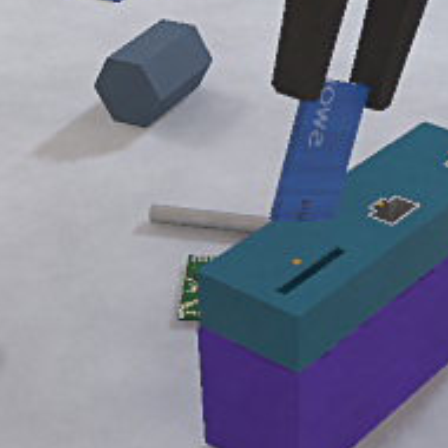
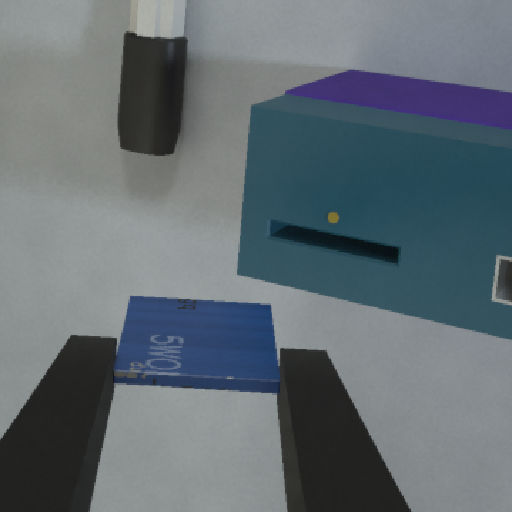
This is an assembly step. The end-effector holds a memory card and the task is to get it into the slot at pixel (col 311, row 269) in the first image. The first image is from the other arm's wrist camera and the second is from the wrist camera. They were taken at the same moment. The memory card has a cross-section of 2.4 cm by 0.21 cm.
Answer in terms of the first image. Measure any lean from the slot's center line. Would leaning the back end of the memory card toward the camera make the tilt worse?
No

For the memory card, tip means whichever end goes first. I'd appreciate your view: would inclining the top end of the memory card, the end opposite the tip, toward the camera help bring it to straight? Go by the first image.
Yes

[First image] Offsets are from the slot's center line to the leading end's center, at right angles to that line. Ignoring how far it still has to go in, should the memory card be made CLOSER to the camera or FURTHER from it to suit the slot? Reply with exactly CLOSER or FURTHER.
FURTHER

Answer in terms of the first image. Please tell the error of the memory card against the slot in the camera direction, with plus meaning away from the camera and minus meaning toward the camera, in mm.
-16.1 mm

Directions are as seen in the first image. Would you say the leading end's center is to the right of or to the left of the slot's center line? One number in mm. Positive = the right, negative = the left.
-2.2

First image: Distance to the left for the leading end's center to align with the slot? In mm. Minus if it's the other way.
-2.2

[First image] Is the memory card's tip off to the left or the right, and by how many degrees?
The left, 15°

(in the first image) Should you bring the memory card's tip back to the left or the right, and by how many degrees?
The right, 15°
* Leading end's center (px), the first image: (302, 220)
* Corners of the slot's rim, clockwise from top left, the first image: (275, 289), (336, 246), (345, 250), (284, 293)
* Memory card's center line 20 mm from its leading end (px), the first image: (324, 134)
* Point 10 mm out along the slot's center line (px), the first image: (311, 235)
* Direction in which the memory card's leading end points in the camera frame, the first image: [-0.25, 0.92, 0.30]
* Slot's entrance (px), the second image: (331, 242)
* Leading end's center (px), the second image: (200, 305)
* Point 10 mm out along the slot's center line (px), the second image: (311, 256)
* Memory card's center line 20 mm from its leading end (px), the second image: (197, 350)
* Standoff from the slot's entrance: 24.1 mm
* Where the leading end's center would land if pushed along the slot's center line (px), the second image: (257, 268)
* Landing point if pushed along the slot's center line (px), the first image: (302, 306)
